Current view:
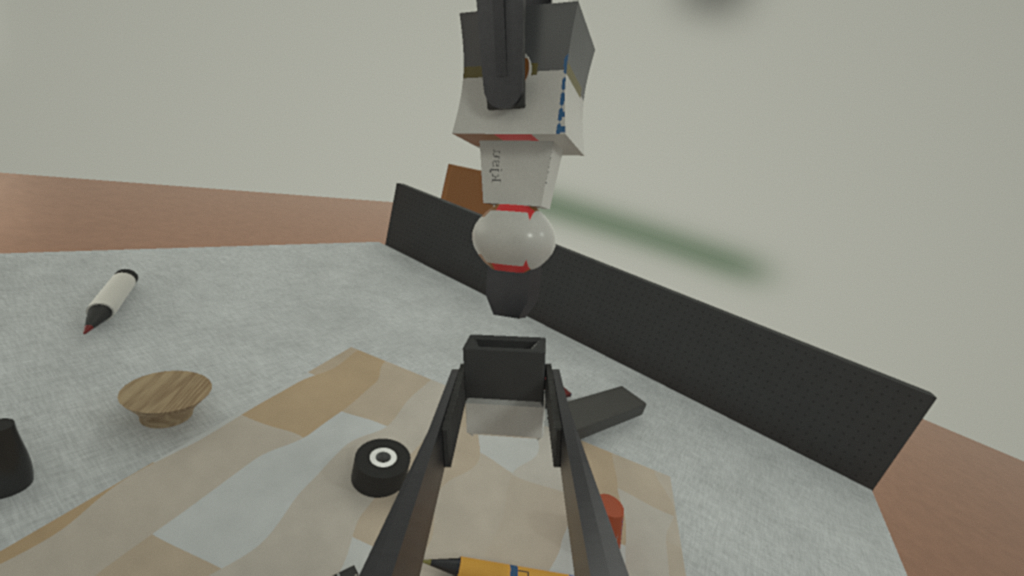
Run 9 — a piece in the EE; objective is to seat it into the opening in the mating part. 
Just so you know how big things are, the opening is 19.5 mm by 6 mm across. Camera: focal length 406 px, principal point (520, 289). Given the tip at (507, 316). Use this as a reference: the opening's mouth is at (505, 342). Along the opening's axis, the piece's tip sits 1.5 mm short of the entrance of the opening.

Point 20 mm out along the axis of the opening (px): (504, 278)
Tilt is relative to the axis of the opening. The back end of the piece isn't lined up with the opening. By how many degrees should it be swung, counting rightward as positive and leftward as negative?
-5°
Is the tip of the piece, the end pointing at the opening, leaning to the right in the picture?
No
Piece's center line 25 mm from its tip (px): (513, 243)
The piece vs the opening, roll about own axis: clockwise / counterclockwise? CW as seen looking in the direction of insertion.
Clockwise
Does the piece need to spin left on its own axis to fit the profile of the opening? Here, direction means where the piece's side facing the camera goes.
No
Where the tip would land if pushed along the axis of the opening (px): (507, 320)
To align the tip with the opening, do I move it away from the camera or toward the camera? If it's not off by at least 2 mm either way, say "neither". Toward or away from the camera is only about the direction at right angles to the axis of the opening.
Toward
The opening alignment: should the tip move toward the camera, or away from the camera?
Toward
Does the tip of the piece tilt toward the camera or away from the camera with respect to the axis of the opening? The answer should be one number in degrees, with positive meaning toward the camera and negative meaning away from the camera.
10
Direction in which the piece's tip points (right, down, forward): [-0.09, 0.99, 0.13]
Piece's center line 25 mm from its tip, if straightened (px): (507, 244)
